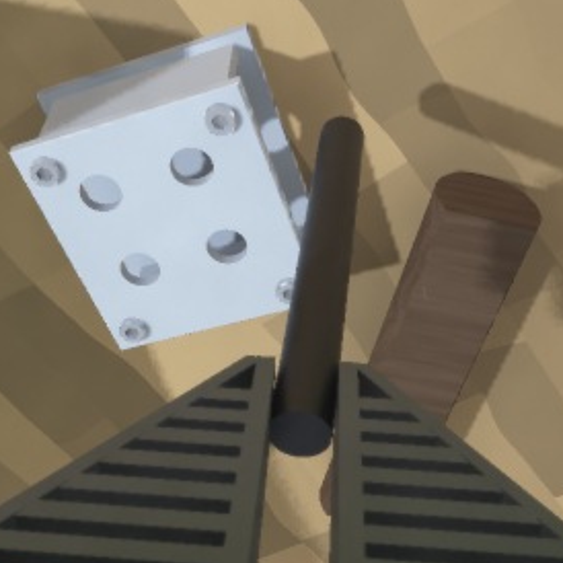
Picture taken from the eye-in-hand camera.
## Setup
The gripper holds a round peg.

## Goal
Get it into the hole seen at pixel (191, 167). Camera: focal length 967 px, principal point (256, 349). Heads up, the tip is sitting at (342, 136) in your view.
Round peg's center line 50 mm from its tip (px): (318, 299)
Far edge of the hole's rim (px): (191, 186)
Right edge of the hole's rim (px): (213, 169)
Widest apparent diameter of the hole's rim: 44 px
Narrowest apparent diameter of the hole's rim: 38 px
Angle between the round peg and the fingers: 8°
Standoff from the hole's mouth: 2.2 mm
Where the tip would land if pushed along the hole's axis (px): (341, 130)
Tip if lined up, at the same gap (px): (190, 173)

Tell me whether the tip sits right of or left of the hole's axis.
Right

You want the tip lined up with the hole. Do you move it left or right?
Left

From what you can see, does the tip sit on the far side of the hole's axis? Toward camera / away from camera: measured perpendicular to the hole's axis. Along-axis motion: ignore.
No

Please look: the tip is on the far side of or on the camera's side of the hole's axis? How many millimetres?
Camera's side, 10.4 mm

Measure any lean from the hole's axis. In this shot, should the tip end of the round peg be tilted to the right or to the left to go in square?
It should be tilted to the left.

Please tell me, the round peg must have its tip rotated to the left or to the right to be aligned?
To the left.

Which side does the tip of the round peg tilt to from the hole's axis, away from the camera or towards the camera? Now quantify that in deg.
0°

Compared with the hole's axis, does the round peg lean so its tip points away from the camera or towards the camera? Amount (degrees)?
0°
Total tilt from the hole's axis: 5°
